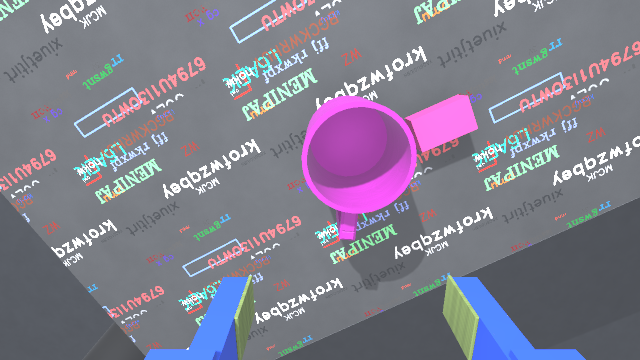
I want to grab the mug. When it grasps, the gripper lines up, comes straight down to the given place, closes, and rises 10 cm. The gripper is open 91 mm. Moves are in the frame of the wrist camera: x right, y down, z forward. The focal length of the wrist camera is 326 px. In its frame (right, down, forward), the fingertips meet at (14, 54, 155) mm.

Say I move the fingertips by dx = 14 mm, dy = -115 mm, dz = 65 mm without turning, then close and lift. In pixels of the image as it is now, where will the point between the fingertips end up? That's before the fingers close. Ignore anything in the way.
(360, 89)

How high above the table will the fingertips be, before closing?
60 mm

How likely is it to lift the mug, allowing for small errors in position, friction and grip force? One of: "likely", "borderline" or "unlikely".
unlikely

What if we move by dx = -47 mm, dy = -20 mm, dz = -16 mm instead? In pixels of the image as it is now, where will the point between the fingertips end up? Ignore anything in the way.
(241, 260)

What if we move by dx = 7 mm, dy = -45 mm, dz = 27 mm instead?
(356, 196)

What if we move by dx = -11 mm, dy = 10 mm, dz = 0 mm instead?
(325, 314)

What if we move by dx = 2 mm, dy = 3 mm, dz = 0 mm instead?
(353, 300)

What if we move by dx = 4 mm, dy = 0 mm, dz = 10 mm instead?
(355, 287)

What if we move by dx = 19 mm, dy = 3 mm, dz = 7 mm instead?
(387, 296)

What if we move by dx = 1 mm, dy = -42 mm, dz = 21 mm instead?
(348, 203)
